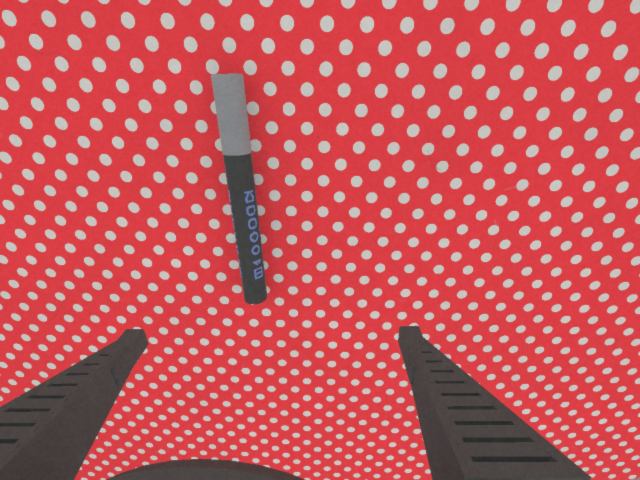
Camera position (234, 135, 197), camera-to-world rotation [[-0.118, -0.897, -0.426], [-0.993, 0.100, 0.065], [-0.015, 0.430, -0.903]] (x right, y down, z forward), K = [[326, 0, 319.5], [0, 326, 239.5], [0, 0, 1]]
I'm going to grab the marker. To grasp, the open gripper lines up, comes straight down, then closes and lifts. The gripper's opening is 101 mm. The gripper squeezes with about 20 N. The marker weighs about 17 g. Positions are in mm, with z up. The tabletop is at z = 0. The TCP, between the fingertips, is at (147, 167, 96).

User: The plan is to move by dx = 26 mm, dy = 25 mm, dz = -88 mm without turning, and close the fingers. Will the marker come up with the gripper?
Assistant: Yes.
